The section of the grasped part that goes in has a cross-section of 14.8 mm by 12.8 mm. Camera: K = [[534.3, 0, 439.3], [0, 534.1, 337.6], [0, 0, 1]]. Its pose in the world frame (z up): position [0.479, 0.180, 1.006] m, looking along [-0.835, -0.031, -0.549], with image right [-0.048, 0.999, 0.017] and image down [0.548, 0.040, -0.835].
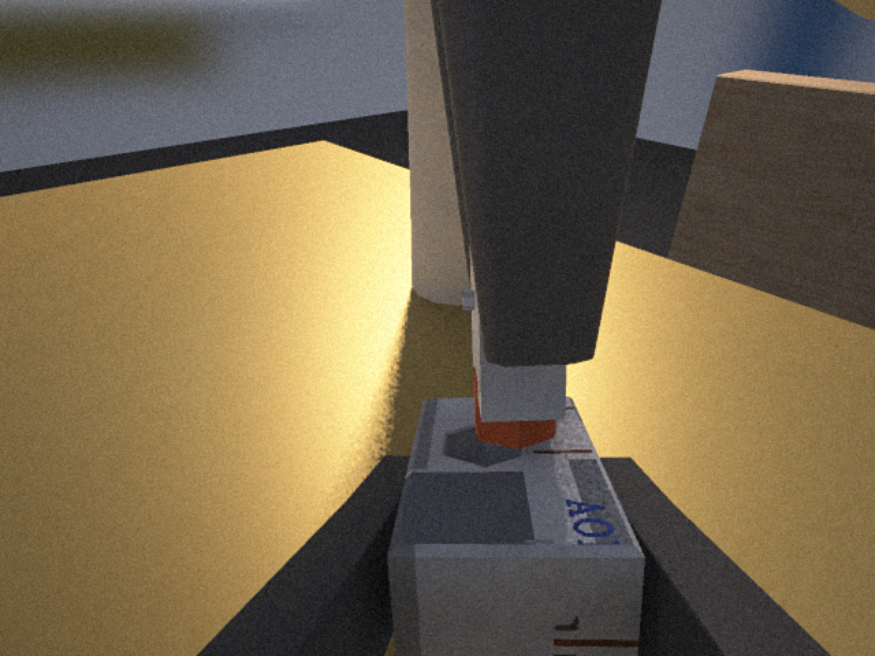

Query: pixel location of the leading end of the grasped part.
(513, 429)
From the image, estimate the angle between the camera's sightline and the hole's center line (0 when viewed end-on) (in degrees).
63
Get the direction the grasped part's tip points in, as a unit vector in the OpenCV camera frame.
[0.04, 0.96, 0.28]
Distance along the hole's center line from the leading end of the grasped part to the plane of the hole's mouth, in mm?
1.8 mm
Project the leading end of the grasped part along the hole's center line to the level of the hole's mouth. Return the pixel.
(513, 439)
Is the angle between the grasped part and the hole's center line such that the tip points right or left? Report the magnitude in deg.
0°
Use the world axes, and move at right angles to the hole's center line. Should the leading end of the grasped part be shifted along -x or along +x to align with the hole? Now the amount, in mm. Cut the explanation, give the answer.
1.1 mm +x
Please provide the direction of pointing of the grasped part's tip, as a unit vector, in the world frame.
[0.29, 0.07, -0.95]
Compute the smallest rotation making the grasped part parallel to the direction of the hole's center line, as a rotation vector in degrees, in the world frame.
[0, 0, 0]
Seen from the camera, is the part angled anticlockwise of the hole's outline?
Yes
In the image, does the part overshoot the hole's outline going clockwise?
No.
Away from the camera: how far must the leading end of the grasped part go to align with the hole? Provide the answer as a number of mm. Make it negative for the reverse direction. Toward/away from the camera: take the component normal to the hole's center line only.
-1.3
